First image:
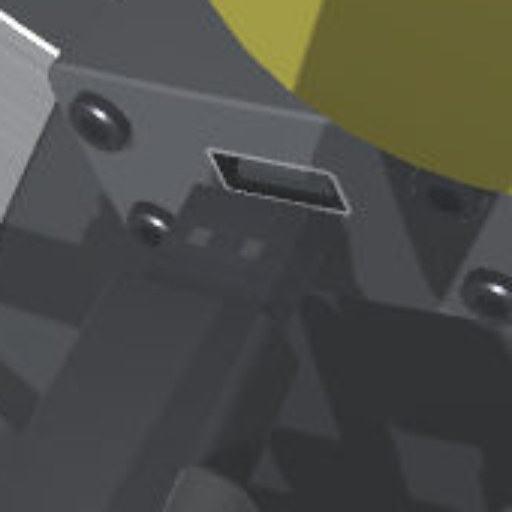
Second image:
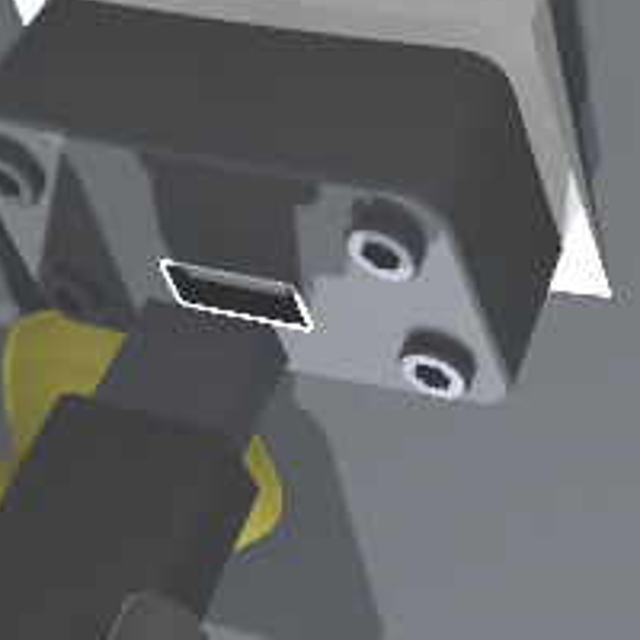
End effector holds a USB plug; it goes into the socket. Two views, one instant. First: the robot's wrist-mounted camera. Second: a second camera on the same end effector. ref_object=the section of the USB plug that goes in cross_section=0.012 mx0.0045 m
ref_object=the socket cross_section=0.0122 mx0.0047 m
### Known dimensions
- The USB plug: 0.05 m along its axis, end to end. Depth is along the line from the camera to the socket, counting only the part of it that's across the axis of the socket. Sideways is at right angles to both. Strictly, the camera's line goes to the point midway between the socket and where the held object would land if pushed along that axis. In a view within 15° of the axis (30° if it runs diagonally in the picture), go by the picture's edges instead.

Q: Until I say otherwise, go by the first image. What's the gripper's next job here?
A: It's lined up and straight, so slide it straight in.
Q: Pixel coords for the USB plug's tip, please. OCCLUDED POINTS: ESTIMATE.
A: x=262, y=211
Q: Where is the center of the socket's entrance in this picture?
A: x=277, y=181
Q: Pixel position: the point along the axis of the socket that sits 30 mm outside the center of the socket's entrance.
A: x=136, y=457
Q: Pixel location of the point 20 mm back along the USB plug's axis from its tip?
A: x=168, y=393
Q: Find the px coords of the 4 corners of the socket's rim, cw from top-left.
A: x=210, y=150, x=330, y=174, x=347, y=211, x=228, y=187
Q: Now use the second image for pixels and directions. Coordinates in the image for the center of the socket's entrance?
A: x=235, y=295
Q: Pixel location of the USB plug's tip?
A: x=218, y=327
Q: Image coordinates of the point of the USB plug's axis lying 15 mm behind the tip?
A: x=144, y=469
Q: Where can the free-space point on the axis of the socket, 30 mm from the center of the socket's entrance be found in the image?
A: x=86, y=588
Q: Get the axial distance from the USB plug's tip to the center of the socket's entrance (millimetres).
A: 3.6 mm
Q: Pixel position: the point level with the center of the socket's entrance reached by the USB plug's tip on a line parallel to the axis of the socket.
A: x=235, y=295
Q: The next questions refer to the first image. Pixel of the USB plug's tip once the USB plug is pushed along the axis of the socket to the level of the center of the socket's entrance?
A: x=278, y=181
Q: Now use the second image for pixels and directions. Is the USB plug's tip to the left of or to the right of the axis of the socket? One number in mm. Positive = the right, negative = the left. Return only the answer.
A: 0.0
